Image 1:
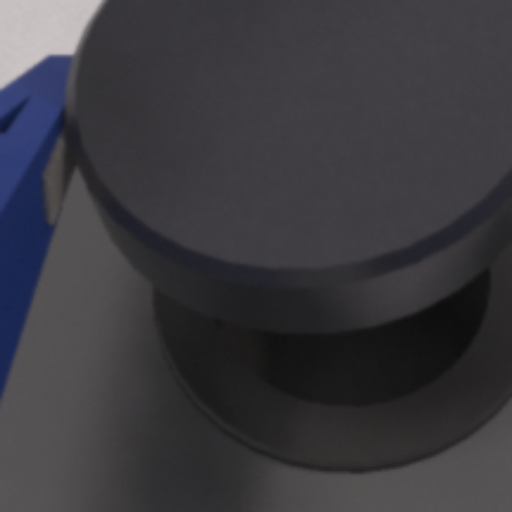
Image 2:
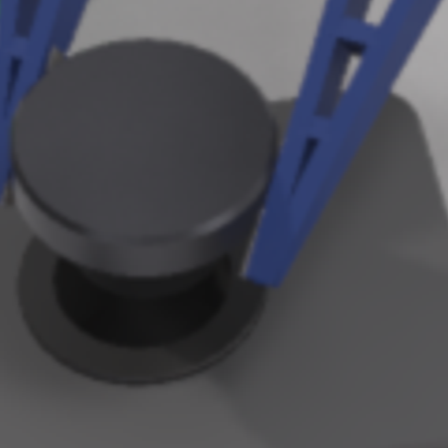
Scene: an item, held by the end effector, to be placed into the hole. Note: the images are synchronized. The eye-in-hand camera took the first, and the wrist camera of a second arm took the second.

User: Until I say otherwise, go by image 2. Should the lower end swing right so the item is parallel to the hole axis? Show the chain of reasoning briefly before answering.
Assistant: Lower end at (146, 234)
20 mm back along its center line: (143, 152)
If it were straight, that would be at (138, 150)
The difference has a component of 5.4 px right
At about 6.77 px/mm, that's 5.4 / 6.77 = 0.8 mm
Its upper end leans asin(0.8 / 20) = 2° that way, so its lower end points left
Answer: Yes

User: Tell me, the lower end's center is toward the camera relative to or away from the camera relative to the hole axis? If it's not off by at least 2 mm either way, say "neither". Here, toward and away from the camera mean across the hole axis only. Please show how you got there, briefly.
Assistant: Image 2: lower end at (146, 234), hole at (142, 274)
Image 1: lower end at (332, 220), hole at (348, 272)
Let g be the gap along the axis, d the offset away from image 2's camera, and s the offset to the right in image 2
s ≈ 1.3 mm
In image 2 it looks 6.2 mm out along the axis: 0.61 g + 0.79 d = 6.2
In image 1 it looks 5.0 mm out along the axis: 0.48 g - 0.77 d - 0.42 s = 5.0
Solving: g = 10.8 mm, d = -0.5 mm
Answer: neither

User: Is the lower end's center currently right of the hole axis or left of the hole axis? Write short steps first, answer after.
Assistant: Lower end at (146, 234), hole at (142, 274)
Gap along the axis ≈ 10.7 mm
Pushed straight in, it lands at (150, 275)
Its miss has a component of 8.2 px right
Scale that way ≈ 6.3 px/mm
Offset = 8.2 / 6.3 = 1.3 mm
Answer: Right

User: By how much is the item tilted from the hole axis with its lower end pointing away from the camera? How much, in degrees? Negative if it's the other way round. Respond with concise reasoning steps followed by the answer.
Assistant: Lower end at (146, 234)
20 mm back along its center line: (143, 152)
If it were straight, that would be at (138, 150)
The difference has a component of 2.6 px toward the camera
At about 5.13 px/mm, that's 2.6 / 5.13 = 0.5 mm
Its upper end leans asin(0.5 / 20) = 1° that way, so its lower end points away from the camera
Answer: 1

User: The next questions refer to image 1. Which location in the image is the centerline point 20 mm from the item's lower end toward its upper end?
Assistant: (312, 93)

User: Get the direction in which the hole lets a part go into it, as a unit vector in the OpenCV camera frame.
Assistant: [0.05, 0.62, 0.78]

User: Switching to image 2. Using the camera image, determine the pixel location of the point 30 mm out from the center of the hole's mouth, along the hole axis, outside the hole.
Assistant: (129, 152)

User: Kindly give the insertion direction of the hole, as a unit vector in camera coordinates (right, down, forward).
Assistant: [0.06, 0.65, 0.76]

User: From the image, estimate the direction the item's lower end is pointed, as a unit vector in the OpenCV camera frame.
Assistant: [0.02, 0.64, 0.77]

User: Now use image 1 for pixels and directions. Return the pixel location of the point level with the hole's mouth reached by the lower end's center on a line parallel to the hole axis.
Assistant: (335, 275)
